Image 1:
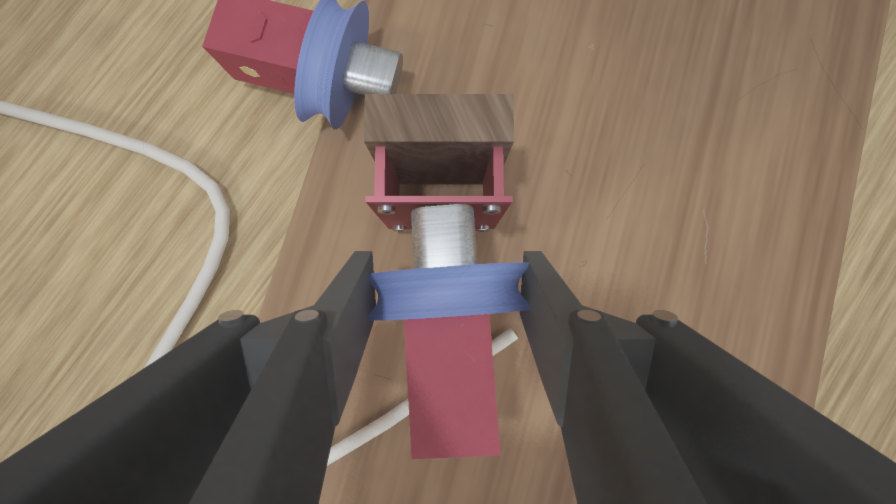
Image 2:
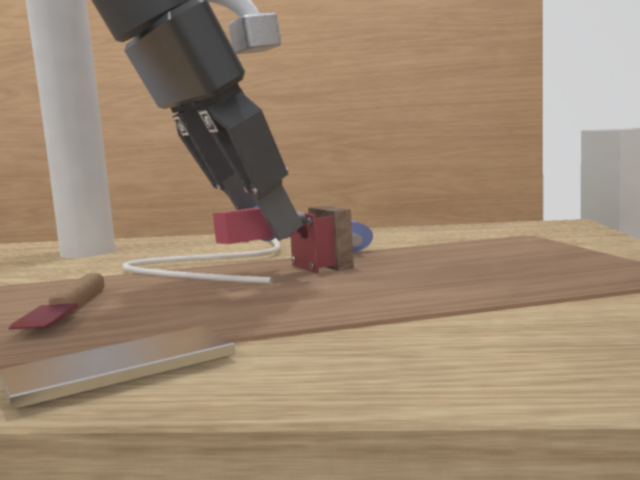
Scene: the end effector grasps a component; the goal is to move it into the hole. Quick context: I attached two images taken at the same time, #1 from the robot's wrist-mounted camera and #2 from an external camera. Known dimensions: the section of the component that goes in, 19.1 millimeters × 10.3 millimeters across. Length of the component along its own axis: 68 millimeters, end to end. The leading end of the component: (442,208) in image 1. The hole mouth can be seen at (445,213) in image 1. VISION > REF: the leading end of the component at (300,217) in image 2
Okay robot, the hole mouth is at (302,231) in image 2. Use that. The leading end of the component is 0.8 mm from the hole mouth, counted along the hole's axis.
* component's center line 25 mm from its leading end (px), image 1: (447,291)
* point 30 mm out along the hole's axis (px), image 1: (445,305)
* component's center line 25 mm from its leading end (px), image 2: (272,221)
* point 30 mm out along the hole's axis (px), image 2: (267,236)
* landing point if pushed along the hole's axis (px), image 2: (300,217)
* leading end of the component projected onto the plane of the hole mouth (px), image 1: (442,206)
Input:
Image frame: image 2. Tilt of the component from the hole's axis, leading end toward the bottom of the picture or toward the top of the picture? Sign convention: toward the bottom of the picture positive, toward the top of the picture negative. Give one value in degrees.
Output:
-1
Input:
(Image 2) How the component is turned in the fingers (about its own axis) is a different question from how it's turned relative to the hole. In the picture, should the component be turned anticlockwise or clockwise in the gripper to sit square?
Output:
clockwise
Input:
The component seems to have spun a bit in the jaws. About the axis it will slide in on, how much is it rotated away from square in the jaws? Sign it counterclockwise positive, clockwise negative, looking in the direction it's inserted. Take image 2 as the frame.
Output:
4°
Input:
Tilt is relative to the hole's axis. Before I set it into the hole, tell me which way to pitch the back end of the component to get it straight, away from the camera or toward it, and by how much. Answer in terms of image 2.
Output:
Away from the camera by 4°
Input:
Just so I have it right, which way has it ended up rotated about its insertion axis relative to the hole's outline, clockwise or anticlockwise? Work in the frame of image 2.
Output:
Anticlockwise
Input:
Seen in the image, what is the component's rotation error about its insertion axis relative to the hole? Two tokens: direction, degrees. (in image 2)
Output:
anticlockwise 4
